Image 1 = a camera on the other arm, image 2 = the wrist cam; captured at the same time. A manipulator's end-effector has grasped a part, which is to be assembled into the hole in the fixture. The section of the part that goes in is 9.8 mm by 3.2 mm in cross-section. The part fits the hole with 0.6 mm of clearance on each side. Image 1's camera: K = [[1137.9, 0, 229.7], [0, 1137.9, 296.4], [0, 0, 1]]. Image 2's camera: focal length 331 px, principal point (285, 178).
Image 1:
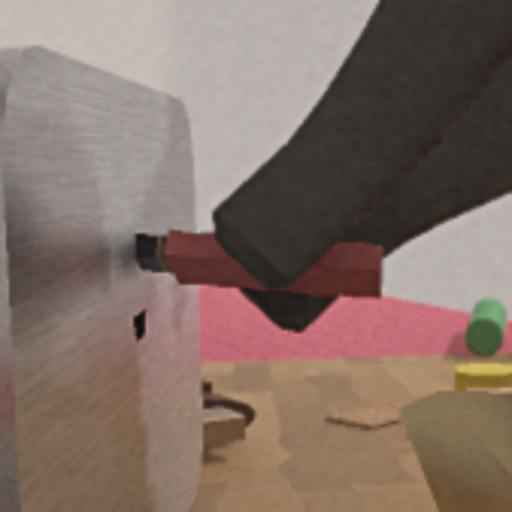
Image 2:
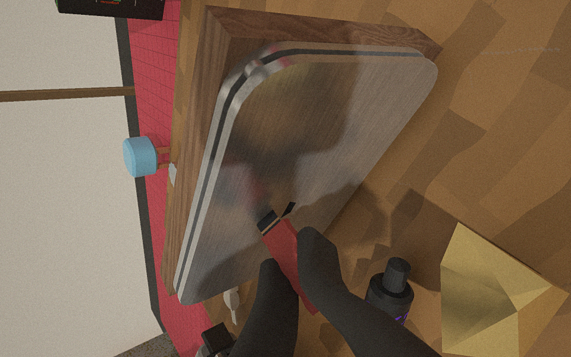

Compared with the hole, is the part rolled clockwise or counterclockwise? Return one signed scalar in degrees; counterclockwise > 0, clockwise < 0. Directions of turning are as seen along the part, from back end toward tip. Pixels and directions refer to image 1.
-27.6
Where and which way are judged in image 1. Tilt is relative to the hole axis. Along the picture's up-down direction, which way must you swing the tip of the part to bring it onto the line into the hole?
Downward
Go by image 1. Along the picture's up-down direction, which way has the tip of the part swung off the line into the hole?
Upward
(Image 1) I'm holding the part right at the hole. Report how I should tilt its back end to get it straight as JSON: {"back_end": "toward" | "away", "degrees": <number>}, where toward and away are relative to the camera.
{"back_end": "away", "degrees": 3.8}
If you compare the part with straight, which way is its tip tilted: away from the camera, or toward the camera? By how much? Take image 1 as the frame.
Away from the camera, 3.8 degrees
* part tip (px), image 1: (139, 254)
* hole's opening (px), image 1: (140, 326)
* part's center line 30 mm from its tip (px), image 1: (324, 268)
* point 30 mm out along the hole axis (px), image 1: (325, 323)
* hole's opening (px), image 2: (289, 208)
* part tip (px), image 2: (266, 216)
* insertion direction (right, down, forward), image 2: [-0.52, -0.73, 0.45]
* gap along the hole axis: 0.3 mm
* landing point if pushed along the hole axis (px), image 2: (266, 216)
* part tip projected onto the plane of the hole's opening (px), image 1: (137, 254)
